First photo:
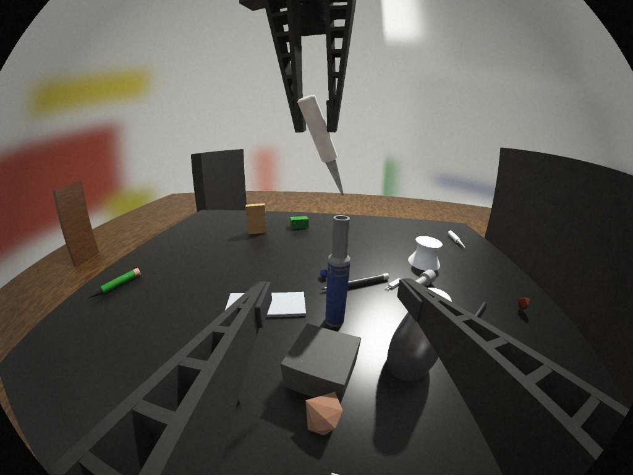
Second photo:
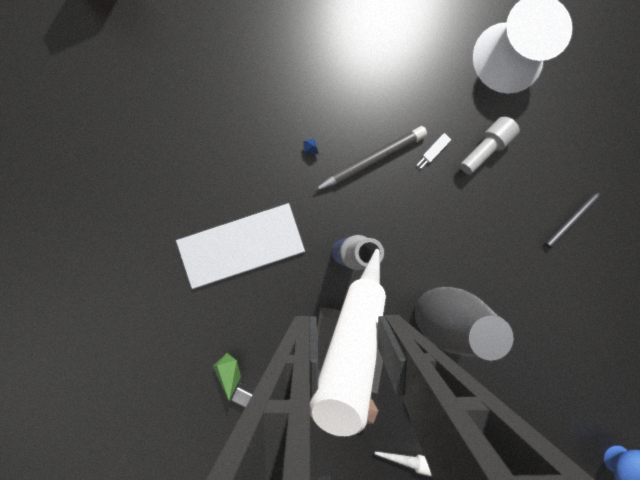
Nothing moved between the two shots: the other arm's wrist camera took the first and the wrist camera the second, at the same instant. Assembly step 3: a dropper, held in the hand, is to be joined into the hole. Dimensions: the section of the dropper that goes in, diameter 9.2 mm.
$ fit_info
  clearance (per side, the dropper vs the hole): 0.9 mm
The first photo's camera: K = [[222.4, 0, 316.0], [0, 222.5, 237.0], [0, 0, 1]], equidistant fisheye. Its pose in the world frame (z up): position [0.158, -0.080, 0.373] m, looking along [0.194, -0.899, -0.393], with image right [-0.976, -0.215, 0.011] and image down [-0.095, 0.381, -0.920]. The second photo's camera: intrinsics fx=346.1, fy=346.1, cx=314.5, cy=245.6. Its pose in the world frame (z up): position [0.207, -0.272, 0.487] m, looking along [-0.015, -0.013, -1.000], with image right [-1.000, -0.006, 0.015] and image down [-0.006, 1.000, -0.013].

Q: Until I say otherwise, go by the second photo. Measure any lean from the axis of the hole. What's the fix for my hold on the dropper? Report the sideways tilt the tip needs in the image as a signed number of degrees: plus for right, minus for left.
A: -16°
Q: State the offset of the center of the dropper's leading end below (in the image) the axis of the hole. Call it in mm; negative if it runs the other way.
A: -1.0
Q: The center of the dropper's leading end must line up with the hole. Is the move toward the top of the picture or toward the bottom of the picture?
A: Down
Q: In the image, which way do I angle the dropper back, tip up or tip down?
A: Tip down
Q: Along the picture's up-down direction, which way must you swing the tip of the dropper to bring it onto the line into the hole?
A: Downward
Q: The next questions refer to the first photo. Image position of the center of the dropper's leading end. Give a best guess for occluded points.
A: (342, 195)
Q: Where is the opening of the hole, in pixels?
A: (341, 217)
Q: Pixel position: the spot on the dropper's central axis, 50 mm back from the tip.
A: (324, 144)
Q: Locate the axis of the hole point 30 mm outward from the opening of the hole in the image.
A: (343, 184)
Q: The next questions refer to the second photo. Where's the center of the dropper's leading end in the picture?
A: (377, 251)
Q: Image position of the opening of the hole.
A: (369, 253)
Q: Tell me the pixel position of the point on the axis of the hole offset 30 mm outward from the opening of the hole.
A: (381, 253)
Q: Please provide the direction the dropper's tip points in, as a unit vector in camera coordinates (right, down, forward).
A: [0.26, -0.40, 0.88]
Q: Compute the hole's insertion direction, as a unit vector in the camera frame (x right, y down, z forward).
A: [-0.01, 0.01, 1.00]
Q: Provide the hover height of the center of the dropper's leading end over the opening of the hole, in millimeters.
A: 20.6 mm
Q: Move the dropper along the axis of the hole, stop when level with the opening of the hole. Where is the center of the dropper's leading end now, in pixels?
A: (369, 250)
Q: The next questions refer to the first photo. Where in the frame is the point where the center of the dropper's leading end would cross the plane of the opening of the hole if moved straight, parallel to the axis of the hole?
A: (341, 217)
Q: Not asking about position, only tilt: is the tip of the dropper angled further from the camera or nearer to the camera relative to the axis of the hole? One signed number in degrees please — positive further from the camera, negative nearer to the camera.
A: 24
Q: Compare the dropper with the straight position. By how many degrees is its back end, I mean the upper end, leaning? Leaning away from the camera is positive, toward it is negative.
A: -24°
